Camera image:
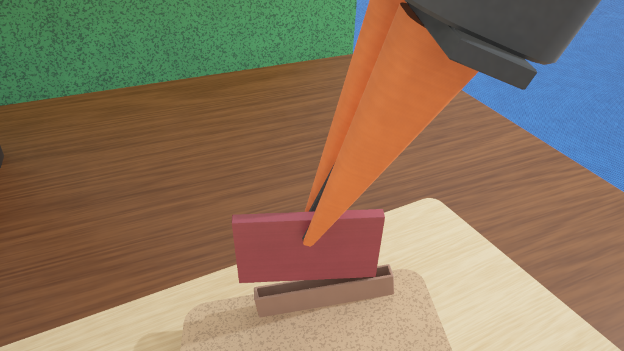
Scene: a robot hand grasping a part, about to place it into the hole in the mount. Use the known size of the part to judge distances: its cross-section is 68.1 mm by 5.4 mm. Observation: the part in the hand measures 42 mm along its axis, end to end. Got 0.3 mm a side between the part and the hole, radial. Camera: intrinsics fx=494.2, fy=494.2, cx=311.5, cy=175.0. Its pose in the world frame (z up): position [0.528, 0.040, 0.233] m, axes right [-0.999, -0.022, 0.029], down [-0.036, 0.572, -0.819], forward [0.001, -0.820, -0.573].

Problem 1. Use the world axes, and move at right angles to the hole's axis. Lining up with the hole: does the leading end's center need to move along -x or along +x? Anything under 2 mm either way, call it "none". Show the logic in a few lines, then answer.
Move right ≈ 7.2 mm, along [-0.98, -0.14, 0.15]
Move to the far side ≈ 0.6 mm, along [0.14, -0.99, 0.00]
x: 7.2 × -0.98 + 0.6 × 0.14 = -7.0 mm
Final answer: -x

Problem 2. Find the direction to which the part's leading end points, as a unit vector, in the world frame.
[-0.01, -0.09, -1.00]

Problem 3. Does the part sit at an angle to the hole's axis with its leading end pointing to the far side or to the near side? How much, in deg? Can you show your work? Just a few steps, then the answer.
Leading end at (307, 275)
30 mm back along its center line: (308, 234)
If it were straight, that would be at (299, 231)
The difference has a component of 3.9 px to the near side
At about 1.45 px/mm, that's 3.9 / 1.45 = 2.7 mm
Its back end leans asin(2.7 / 30) = 5° that way, so its leading end points to the far side
Final answer: 5° to the far side

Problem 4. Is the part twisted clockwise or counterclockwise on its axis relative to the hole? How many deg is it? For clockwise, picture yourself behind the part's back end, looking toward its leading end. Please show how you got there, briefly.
Across its leading end, its midline runs from (239, 279) to (374, 272)
Matched to the hole, that would run from (239, 281) to (374, 270)
So it's rolled about 3° clockwise
Final answer: 3° clockwise

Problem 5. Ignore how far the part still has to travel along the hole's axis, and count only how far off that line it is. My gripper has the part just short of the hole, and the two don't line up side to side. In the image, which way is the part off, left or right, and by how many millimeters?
Left, 7.2 mm

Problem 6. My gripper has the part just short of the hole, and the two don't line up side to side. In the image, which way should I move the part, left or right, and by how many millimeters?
Right, 7.2 mm

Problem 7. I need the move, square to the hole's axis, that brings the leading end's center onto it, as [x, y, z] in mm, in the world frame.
[-7.0, -1.6, 1.1]

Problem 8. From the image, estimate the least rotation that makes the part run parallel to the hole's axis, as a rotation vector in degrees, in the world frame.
[4, 8, -1]

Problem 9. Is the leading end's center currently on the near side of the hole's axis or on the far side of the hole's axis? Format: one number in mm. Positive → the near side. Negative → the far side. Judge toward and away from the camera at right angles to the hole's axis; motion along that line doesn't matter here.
0.6
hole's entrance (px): (323, 281)
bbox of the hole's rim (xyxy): [256, 265, 390, 297]
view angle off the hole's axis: 42°
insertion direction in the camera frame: [0.12, 0.80, 0.58]
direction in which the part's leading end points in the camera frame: [-0.02, 0.76, 0.64]
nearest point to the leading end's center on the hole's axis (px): (321, 272)
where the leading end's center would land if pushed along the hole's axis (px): (309, 284)
